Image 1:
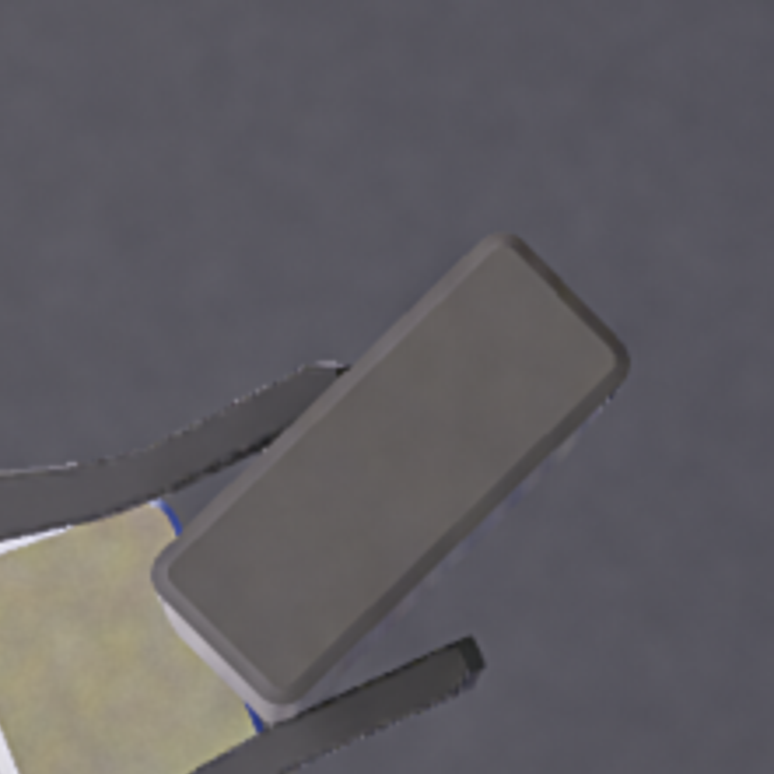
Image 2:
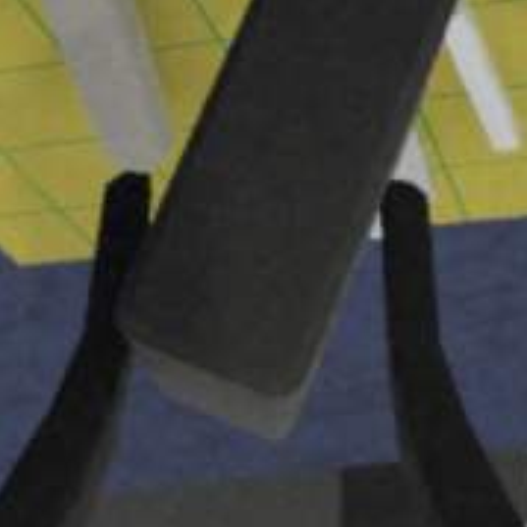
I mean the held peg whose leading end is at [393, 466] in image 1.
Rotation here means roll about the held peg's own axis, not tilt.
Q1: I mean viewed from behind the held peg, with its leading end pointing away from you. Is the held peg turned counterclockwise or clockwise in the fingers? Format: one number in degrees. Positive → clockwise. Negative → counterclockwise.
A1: +21
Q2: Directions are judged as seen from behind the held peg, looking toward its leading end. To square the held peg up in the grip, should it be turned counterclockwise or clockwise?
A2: Counterclockwise
